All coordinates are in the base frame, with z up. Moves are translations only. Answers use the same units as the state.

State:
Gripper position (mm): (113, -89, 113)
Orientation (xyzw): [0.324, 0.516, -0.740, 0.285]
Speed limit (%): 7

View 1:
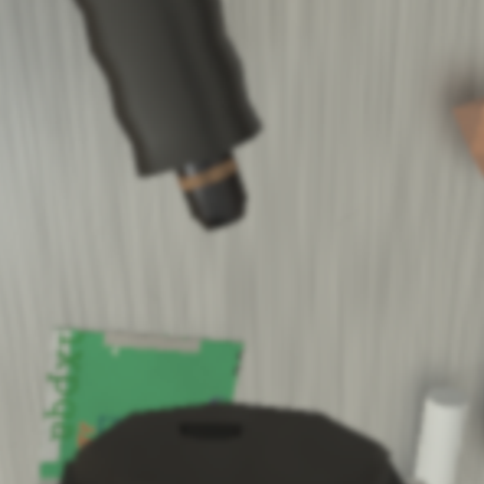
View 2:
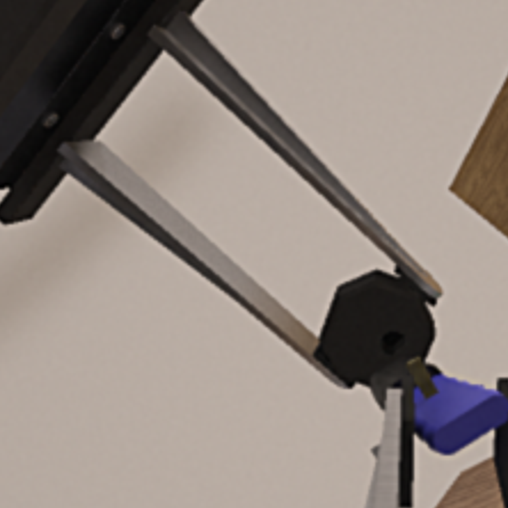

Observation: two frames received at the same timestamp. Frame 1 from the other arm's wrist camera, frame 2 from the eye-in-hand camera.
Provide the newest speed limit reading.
7%
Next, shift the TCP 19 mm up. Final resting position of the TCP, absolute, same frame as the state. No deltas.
(113, -89, 132)
